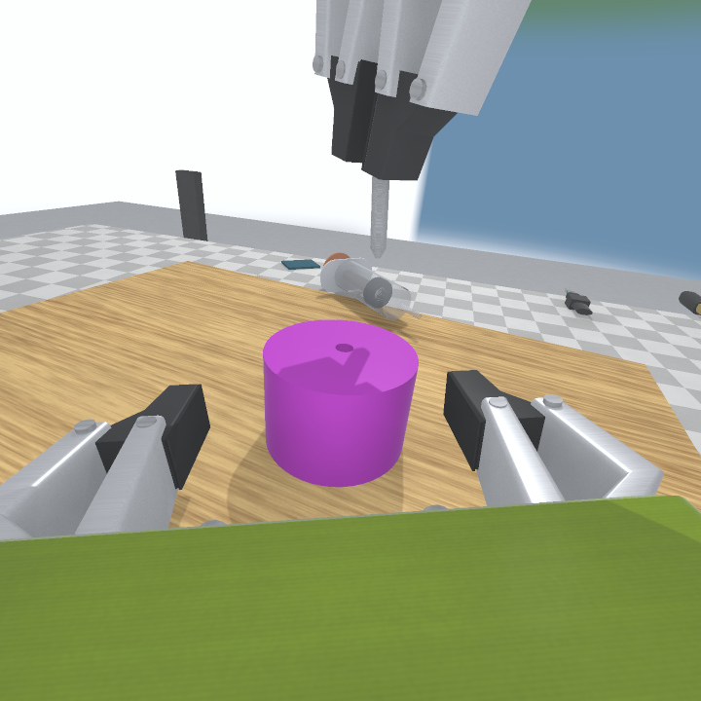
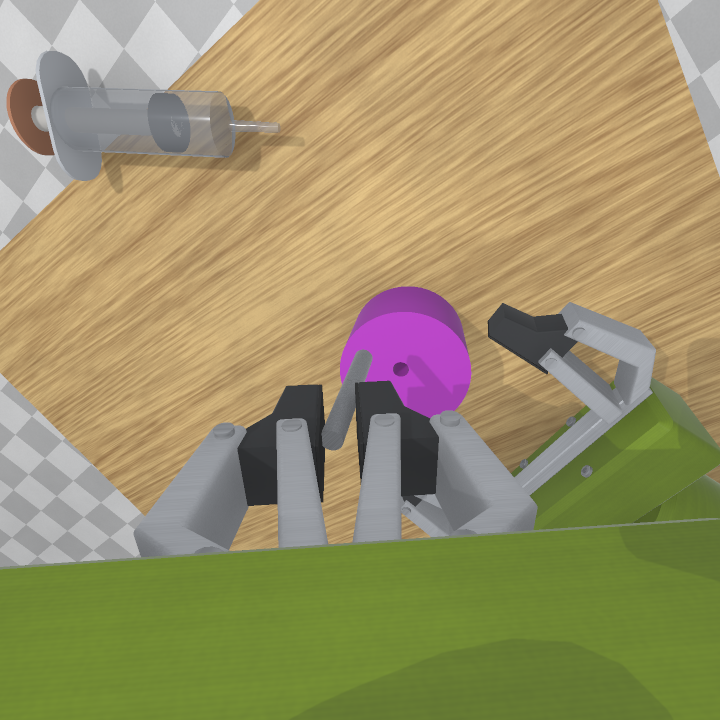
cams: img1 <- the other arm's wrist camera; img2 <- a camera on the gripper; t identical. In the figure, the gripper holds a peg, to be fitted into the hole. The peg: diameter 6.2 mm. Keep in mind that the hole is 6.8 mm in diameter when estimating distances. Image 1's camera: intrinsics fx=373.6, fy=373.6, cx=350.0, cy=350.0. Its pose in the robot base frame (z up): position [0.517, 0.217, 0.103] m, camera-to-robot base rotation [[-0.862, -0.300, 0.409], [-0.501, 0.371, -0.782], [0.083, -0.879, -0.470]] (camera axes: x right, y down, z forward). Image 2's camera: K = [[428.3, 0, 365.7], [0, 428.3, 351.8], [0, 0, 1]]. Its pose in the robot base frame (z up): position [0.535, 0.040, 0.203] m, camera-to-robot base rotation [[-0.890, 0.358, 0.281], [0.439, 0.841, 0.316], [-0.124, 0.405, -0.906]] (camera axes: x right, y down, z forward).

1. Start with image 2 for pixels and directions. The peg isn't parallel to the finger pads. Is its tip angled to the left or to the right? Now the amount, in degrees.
right, 14.0°
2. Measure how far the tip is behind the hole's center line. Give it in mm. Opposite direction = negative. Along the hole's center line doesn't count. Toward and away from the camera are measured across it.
-18.0
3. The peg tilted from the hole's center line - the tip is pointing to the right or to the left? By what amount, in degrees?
right, 2.5°
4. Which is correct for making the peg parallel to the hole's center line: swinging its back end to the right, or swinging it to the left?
right
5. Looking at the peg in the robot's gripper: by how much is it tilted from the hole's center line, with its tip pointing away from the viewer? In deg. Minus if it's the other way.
-3.8
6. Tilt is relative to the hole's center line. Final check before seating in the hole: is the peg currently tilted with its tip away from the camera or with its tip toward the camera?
It is tilted with its tip 3.8° toward the camera.
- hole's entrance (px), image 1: (344, 347)
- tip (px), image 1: (377, 257)
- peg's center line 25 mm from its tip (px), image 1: (380, 186)
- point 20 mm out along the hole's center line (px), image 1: (348, 296)
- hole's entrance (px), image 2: (400, 369)
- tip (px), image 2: (365, 352)
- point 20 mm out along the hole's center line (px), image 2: (398, 392)
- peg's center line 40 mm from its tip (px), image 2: (339, 420)
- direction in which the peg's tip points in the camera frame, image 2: [0.18, -0.45, 0.87]
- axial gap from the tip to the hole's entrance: 29.0 mm
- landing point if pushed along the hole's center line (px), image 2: (374, 324)
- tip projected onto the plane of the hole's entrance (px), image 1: (369, 326)
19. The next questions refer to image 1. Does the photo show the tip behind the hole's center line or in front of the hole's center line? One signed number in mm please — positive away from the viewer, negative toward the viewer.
21.2
